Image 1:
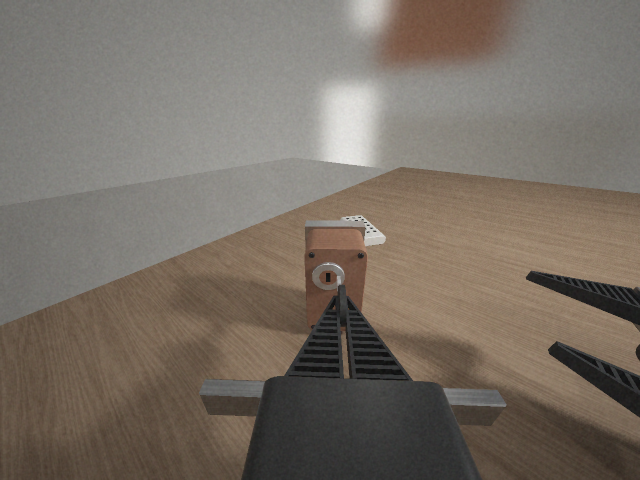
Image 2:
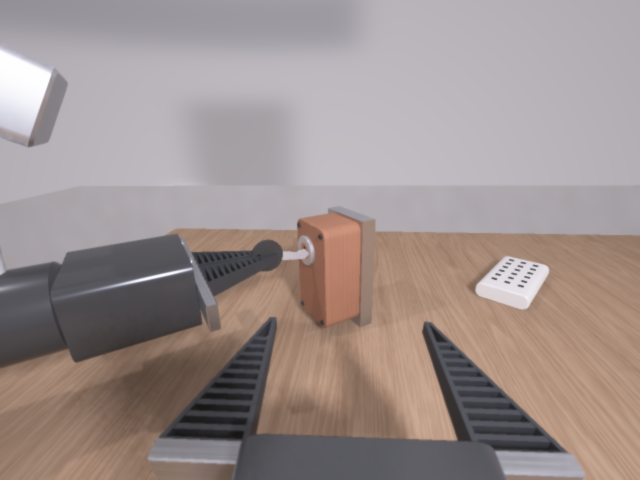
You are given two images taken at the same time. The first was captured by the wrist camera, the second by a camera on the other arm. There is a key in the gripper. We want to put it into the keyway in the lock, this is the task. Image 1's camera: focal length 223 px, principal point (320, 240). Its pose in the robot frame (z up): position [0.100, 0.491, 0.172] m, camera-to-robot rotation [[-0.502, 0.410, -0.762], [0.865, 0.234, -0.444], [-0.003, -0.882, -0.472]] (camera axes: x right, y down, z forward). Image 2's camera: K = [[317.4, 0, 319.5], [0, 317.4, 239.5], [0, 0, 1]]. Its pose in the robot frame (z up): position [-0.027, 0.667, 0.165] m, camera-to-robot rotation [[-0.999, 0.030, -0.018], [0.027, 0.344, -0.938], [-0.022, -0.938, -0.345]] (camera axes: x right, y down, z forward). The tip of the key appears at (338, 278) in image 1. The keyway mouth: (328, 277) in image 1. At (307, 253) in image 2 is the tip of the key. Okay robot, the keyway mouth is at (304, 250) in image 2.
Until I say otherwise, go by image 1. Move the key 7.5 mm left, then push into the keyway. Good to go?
No. Swing the key's tail end 10 degrees away from the camera, pivoting on its leading end. Then make that move, and guide it straight in.
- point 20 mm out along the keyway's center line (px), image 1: (328, 296)
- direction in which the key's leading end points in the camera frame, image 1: [0.02, -0.31, 0.95]
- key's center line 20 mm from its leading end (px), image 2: (284, 254)
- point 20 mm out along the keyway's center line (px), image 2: (281, 256)
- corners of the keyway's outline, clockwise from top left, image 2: (303, 245), (305, 246), (305, 256), (303, 254)
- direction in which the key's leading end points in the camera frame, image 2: [0.85, -0.03, 0.52]
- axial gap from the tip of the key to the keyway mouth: 1.1 mm
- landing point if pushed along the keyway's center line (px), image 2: (308, 253)
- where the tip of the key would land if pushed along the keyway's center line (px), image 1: (338, 277)
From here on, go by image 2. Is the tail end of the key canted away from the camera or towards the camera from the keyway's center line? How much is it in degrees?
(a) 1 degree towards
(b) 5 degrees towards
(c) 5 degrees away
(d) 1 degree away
b
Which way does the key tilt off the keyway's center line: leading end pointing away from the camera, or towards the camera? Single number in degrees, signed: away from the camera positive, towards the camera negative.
5
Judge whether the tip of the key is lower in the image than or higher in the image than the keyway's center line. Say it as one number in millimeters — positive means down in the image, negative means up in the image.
2.6
